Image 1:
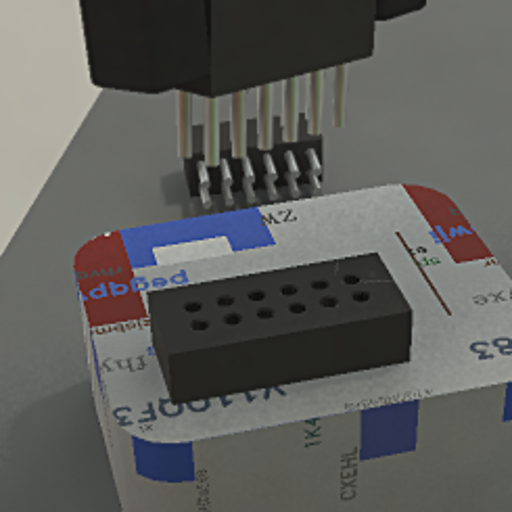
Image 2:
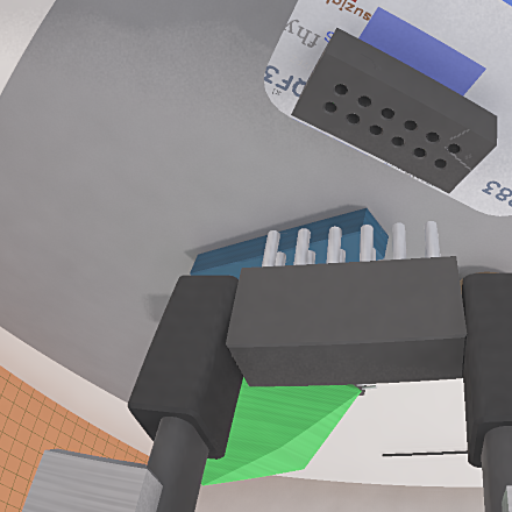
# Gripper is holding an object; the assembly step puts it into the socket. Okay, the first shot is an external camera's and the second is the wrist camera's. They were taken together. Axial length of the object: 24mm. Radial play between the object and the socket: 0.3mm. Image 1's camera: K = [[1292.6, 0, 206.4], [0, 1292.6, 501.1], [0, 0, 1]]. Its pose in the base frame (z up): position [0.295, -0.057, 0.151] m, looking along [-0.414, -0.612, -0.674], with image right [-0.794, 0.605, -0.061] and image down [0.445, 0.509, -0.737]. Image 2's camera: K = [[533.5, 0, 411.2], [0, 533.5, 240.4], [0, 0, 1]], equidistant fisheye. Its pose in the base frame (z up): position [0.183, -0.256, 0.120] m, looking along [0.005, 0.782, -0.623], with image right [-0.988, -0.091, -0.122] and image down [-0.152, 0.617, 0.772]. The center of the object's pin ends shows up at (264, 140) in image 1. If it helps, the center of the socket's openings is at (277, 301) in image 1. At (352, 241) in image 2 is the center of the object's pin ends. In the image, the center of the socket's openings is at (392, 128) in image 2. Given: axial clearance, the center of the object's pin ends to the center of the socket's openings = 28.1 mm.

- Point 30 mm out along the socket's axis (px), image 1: (271, 118)
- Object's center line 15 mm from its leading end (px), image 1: (266, 26)
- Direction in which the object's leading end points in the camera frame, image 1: [0.00, 0.85, 0.53]
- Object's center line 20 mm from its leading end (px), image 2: (349, 343)
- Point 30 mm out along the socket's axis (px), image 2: (365, 248)
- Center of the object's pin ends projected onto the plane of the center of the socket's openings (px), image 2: (380, 131)
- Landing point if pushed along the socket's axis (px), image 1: (270, 310)

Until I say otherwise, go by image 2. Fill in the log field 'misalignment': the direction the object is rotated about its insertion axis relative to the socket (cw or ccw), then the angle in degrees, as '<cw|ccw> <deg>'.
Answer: ccw 32.5

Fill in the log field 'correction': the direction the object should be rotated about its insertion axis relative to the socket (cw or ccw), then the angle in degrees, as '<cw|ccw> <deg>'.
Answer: cw 32.5

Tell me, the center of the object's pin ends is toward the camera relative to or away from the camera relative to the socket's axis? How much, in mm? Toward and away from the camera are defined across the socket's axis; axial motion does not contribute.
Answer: Away, 2 mm

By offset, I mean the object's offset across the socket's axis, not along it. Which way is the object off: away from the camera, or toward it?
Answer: away

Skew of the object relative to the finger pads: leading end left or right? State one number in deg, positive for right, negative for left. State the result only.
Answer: -3.1

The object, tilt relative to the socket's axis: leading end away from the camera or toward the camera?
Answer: Away

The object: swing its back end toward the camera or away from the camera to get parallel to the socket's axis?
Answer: Away

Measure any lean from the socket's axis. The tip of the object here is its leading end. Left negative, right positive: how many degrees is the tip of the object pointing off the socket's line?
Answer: -8.1°

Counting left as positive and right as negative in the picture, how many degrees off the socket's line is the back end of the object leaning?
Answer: -8.1°

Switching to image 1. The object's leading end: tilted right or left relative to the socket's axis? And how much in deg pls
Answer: Left, 3.0°

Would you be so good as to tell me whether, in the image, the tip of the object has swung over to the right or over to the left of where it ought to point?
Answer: It has swung 3.0° over to the left.
